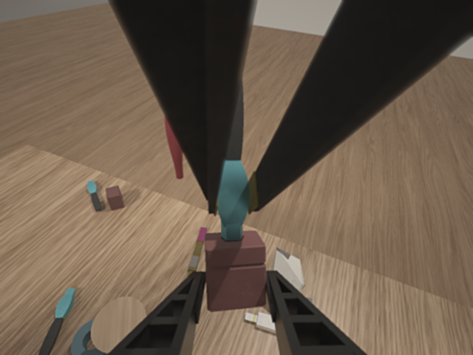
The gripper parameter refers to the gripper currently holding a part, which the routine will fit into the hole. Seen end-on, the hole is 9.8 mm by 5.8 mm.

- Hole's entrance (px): [233, 238]
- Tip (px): [232, 238]
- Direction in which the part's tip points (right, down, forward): [0.02, 0.99, 0.12]
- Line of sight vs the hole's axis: 70 degrees
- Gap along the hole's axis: 0.2 mm
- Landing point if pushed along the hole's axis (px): [232, 238]
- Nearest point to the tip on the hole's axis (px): [233, 238]
